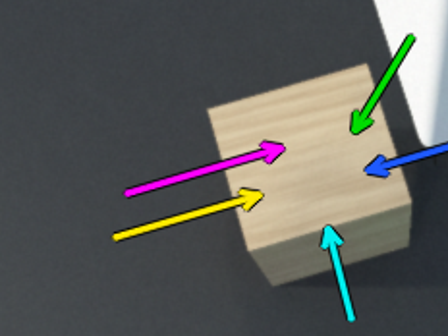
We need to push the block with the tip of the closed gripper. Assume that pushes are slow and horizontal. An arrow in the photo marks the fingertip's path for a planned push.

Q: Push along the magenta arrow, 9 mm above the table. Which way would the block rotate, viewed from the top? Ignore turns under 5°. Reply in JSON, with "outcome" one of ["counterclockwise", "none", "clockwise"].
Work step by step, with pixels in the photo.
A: The push goes from [127, 193] to [280, 148].
In the photo, it goes mostly right.
The center of mass is at [316, 183]. Projected to the push's height, it's at [320, 196].
The push's line passes above the center of mass.
Pushing right, above the center of mass, turns it clockwise.
Answer: {"outcome": "clockwise"}
